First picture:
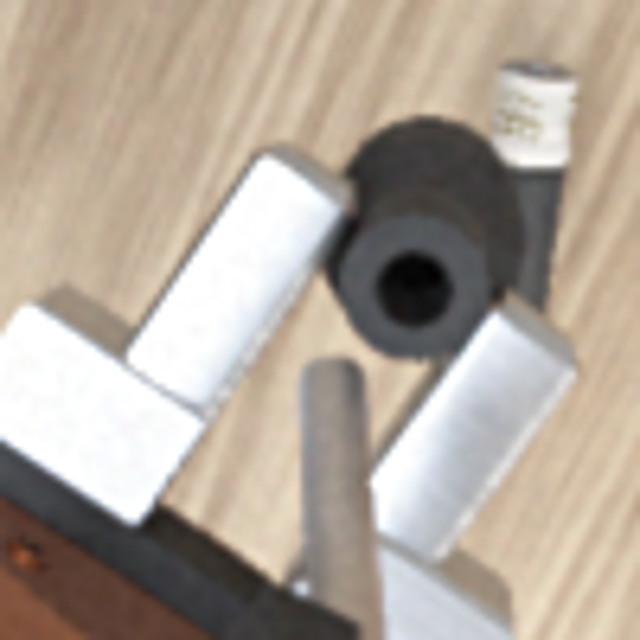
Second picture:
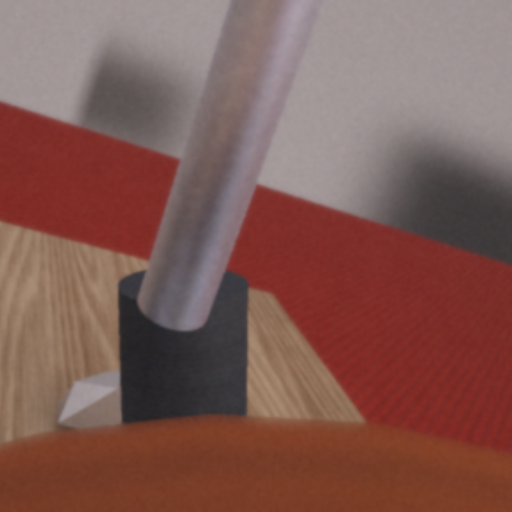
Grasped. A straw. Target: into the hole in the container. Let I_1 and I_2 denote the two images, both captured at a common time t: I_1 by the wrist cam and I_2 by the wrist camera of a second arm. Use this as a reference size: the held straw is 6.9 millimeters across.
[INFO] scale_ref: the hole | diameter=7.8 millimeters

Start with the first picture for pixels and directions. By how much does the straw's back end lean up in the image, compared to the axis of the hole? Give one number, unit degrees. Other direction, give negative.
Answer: -22
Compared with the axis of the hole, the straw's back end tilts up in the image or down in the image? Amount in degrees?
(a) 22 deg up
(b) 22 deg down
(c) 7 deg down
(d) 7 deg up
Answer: b
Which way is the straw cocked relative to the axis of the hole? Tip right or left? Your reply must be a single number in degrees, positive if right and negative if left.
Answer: -5
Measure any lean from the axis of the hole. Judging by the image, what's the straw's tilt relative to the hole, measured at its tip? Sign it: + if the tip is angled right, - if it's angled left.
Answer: -5°
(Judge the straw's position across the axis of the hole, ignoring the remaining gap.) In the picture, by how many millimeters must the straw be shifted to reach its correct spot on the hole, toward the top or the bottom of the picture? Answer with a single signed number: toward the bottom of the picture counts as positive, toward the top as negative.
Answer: -9.3 mm
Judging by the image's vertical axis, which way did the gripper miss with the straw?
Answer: Down
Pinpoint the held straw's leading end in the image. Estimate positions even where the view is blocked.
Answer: (332, 383)
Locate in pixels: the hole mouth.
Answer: (414, 289)
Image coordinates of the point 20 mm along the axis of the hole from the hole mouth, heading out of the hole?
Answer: (409, 318)
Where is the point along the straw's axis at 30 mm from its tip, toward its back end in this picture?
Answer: (342, 564)
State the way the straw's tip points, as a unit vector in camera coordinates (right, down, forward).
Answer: [0.00, -0.66, 0.75]
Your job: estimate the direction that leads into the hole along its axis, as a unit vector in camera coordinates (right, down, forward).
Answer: [0.09, -0.33, 0.94]
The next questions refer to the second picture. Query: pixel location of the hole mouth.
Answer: (183, 283)
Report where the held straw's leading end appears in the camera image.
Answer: (172, 307)
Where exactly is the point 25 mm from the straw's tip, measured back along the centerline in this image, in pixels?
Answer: (256, 60)
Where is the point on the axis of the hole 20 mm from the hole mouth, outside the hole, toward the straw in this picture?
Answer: (181, 103)
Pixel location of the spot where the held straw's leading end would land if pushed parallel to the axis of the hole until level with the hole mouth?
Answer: (172, 321)
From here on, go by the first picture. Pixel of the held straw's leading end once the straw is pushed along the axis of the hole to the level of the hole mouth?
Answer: (333, 381)
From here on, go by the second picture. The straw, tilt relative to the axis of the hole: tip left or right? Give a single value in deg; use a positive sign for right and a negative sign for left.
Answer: -16
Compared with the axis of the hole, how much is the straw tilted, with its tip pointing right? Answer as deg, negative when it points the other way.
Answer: -16
